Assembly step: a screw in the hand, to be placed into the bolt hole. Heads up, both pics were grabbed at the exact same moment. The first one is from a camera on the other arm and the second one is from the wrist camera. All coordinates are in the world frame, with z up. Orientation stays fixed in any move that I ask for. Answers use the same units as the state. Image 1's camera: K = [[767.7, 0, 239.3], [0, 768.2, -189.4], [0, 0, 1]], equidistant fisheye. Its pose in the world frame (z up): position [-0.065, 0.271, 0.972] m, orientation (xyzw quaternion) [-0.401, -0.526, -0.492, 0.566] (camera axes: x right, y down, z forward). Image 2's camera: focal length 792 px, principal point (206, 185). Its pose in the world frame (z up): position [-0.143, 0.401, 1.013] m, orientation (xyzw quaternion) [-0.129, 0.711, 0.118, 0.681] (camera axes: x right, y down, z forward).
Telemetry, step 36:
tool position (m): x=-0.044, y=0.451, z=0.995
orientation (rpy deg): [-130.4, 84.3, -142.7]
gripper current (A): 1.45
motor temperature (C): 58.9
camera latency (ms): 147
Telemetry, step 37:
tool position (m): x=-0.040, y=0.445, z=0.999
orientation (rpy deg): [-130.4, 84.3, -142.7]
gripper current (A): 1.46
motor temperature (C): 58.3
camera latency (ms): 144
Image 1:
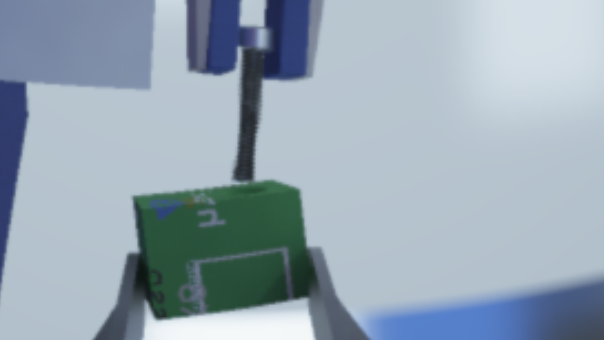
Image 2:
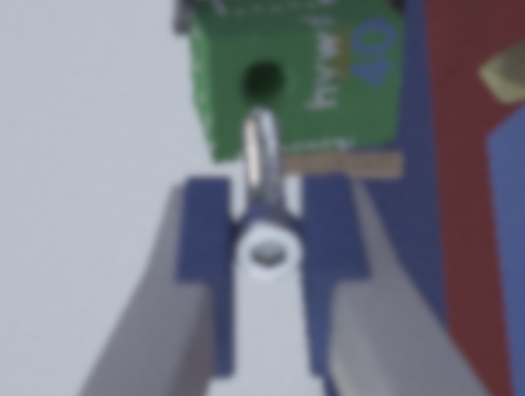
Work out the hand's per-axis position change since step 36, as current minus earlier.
x=0.004, y=-0.006, z=0.004
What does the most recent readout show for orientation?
[-130.4, 84.3, -142.7]
